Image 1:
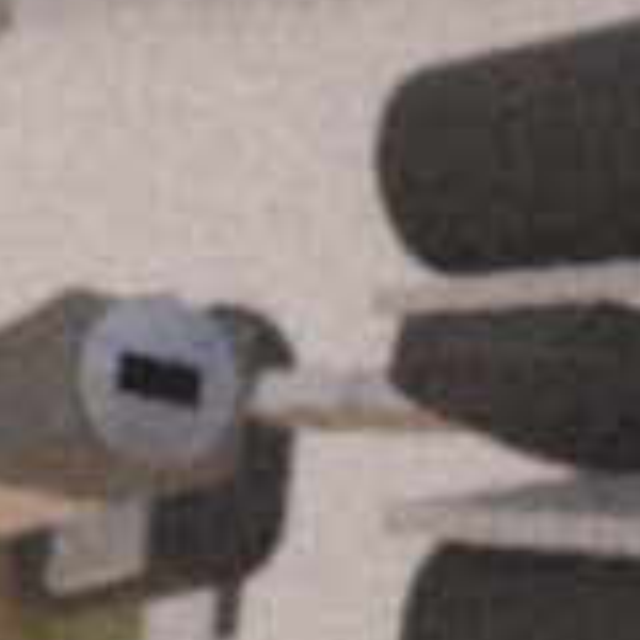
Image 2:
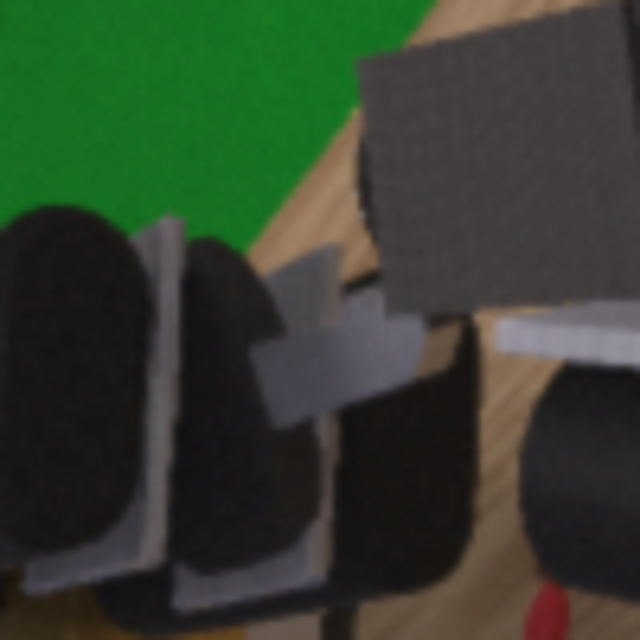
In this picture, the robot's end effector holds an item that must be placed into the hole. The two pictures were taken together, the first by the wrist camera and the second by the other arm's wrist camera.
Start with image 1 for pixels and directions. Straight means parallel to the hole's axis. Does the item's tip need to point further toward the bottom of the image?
Yes
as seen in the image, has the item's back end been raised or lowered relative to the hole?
it's been lowered.
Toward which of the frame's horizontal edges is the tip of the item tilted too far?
Toward the top edge
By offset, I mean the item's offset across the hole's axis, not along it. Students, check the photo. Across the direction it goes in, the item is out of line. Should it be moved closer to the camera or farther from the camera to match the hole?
Closer
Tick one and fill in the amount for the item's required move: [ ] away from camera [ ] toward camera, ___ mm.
Toward camera, 6.4 mm
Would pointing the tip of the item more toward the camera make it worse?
Yes
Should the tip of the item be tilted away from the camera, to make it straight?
Yes
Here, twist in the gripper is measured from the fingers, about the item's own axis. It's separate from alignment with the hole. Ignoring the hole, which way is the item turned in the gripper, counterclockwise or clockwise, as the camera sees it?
It's turned clockwise in the gripper.
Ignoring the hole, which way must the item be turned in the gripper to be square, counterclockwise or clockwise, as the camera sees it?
It must be turned counterclockwise in the gripper.
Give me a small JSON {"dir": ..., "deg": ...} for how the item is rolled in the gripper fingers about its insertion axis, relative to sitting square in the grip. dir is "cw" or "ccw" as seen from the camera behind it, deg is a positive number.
{"dir": "cw", "deg": 23.8}
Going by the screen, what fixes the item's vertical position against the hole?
Bring it higher
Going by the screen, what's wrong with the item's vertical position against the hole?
It's low
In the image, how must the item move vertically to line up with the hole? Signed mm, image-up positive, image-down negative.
+3.6 mm
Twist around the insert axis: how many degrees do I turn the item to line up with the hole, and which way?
7.7°, counterclockwise
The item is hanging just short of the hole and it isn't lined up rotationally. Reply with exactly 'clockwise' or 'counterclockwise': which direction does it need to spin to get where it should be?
counterclockwise
